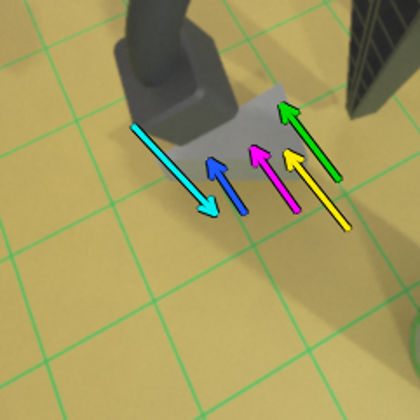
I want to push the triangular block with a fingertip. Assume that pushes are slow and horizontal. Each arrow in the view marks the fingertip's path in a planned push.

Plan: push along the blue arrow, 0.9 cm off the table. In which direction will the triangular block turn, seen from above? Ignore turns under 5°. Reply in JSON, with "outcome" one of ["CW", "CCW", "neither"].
{"outcome": "CW"}
